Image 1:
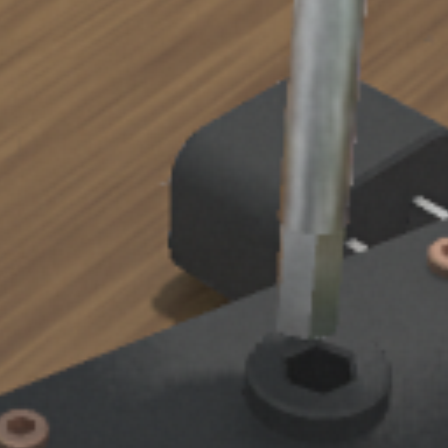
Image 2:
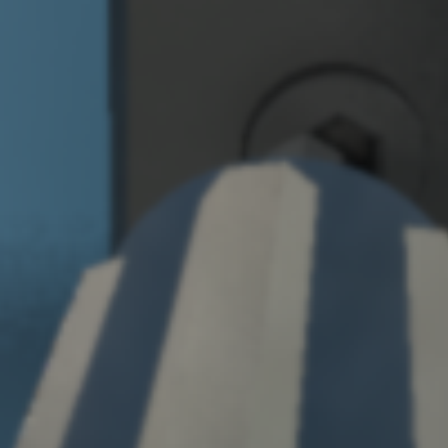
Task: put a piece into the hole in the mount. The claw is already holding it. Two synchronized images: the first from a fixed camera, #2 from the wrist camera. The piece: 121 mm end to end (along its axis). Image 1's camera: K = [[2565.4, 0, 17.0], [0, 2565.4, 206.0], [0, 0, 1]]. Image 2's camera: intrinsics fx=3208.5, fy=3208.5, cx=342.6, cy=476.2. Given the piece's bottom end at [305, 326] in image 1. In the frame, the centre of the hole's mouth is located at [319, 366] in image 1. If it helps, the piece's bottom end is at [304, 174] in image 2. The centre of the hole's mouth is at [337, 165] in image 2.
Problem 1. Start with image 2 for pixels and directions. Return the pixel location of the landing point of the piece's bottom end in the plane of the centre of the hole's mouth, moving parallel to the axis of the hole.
[300, 163]
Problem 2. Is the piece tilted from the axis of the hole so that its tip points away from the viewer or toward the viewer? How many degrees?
8° away
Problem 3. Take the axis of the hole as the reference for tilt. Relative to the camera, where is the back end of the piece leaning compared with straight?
Toward the camera
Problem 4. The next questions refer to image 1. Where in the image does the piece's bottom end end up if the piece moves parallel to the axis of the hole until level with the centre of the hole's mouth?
[303, 348]
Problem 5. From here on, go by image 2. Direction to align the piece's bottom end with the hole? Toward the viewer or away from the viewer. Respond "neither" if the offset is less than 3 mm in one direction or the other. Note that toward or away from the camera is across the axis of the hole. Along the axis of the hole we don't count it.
neither
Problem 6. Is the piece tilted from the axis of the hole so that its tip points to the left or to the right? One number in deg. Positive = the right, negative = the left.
5
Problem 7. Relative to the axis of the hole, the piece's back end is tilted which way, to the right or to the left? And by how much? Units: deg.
5° left
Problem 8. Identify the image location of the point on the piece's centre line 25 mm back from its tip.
[295, 261]
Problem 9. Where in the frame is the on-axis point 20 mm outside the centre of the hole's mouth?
[377, 267]
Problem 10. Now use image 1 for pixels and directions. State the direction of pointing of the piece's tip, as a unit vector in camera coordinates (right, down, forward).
[-0.01, 0.88, 0.47]
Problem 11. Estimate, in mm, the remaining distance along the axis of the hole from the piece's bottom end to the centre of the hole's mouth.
2.4 mm
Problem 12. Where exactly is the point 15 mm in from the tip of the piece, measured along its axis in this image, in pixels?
[317, 162]
